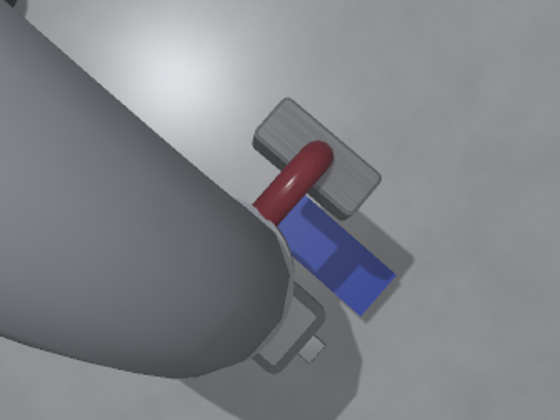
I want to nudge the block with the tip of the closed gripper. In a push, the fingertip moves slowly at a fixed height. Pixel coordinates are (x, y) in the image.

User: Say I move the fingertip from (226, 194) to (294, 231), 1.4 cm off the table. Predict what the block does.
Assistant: It slides along with almost no turn.
